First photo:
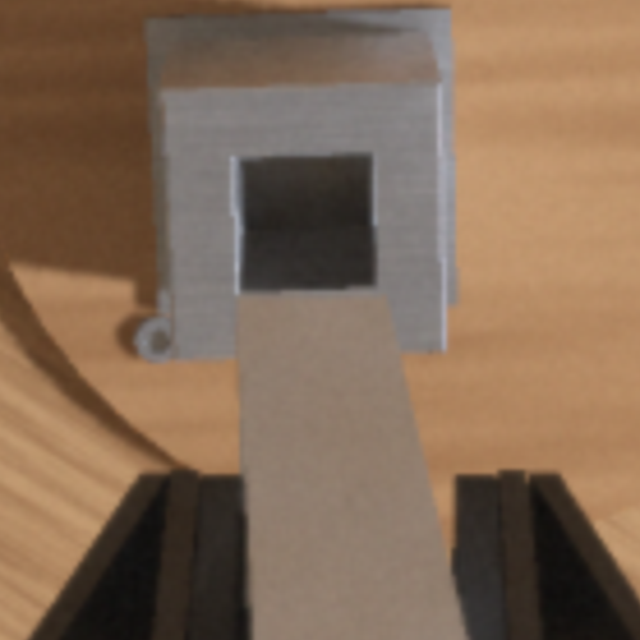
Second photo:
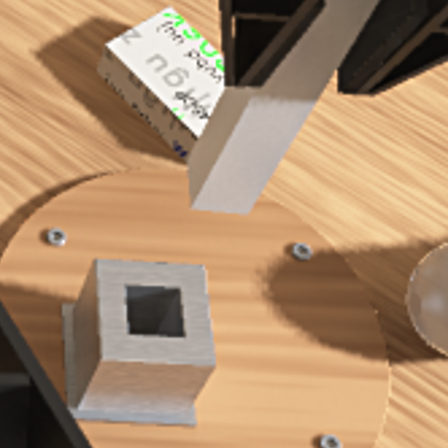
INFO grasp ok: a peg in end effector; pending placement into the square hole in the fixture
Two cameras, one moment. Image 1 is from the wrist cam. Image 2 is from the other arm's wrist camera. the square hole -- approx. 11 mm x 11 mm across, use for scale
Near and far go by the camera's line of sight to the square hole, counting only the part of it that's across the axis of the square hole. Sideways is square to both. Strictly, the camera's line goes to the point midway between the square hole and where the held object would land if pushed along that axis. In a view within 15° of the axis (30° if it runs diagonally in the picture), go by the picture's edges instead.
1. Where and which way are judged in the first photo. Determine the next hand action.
It's lined up and straight, so slide it straight in.
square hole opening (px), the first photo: (305, 224)
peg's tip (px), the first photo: (312, 367)
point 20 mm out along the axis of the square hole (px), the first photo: (306, 286)
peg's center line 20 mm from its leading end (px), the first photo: (324, 458)
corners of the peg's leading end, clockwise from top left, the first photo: (236, 296), (386, 294), (386, 436), (238, 439)
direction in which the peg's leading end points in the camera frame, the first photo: [-0.05, -0.29, 0.95]
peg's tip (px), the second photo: (216, 188)
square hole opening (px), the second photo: (154, 310)
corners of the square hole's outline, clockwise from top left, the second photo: (124, 283), (180, 287), (185, 337), (128, 334)
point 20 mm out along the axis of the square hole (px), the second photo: (180, 258)
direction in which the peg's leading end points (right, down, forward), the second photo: [-0.12, 0.52, 0.84]
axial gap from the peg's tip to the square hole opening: 43.2 mm
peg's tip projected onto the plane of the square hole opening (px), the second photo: (155, 308)
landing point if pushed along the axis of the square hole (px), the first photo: (307, 219)
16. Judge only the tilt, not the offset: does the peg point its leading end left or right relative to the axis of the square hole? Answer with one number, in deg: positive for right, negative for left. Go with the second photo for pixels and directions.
-1
